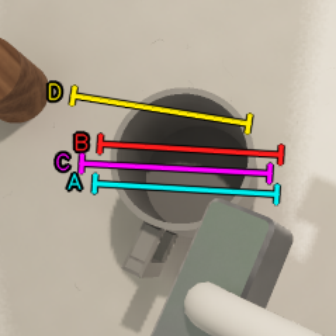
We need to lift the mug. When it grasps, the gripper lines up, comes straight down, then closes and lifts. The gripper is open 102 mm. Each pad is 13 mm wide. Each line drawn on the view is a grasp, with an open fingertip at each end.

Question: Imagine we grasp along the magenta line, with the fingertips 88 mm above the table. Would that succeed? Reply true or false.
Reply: true
